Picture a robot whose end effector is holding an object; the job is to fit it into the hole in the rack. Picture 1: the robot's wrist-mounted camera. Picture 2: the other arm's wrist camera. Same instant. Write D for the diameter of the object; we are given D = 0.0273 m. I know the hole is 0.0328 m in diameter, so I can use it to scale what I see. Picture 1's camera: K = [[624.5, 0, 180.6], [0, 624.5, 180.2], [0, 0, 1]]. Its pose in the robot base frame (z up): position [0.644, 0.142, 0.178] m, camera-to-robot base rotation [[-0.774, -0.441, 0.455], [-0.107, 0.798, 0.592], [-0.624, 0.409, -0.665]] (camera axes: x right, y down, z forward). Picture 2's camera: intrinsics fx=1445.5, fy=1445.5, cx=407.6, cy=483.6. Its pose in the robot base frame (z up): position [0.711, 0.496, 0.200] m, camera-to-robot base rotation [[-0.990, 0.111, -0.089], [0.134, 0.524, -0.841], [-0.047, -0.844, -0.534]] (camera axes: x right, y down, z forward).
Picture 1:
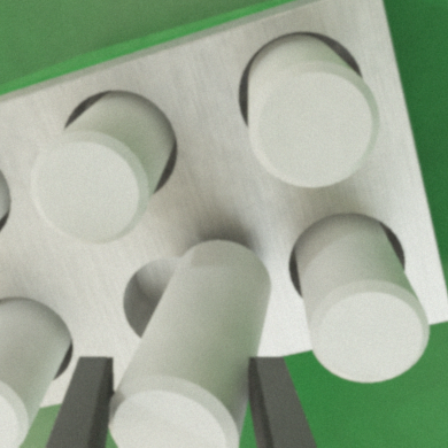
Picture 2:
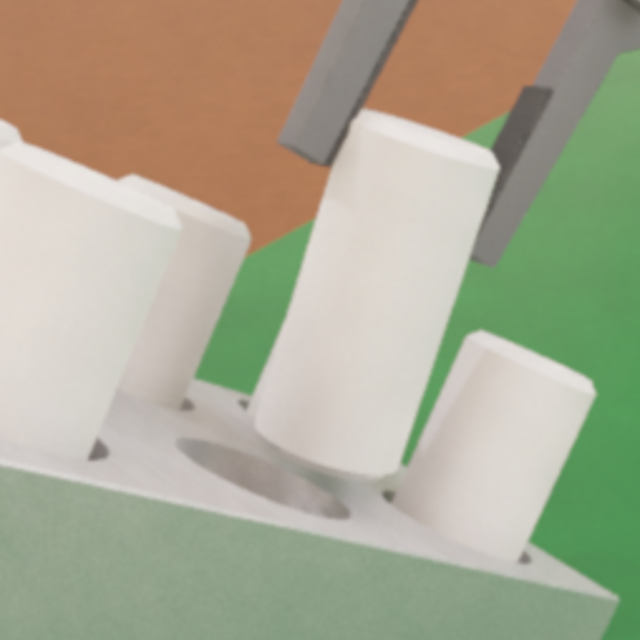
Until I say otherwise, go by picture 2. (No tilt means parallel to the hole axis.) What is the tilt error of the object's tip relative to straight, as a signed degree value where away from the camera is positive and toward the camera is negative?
+7°

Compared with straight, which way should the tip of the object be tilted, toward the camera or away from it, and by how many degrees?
Toward the camera, 7°

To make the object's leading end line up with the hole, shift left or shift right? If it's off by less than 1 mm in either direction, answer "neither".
left

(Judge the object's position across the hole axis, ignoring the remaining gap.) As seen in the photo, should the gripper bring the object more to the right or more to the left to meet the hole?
It should bring it more to the left.

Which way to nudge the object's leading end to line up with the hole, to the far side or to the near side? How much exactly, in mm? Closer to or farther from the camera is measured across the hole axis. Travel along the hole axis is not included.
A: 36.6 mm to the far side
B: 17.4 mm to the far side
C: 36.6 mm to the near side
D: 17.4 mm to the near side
D

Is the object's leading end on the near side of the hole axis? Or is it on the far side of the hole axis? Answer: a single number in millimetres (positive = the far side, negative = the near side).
+17.4

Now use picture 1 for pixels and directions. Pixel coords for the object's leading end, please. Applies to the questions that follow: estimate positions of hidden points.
[224, 279]

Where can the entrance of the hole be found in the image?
[176, 306]

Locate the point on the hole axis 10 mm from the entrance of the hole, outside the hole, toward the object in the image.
[172, 324]

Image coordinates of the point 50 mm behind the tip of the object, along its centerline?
[181, 401]

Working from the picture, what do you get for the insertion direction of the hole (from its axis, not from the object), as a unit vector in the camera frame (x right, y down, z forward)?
[0.10, -0.32, 0.94]

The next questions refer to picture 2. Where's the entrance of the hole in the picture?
[264, 478]

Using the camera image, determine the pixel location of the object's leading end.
[323, 453]

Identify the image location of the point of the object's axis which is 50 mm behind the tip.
[408, 189]

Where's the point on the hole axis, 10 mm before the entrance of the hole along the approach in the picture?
[287, 425]

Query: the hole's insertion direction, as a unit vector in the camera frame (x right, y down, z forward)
[-0.41, 0.90, 0.15]

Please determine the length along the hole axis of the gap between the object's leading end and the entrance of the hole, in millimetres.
5.3 mm

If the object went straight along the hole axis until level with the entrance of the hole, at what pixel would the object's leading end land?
[312, 480]

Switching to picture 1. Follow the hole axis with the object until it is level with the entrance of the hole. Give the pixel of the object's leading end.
[225, 271]

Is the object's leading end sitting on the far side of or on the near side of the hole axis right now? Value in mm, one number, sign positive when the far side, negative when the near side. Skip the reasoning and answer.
-14.2

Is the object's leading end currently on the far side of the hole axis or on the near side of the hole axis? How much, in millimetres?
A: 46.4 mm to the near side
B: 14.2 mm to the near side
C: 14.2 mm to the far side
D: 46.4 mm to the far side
B
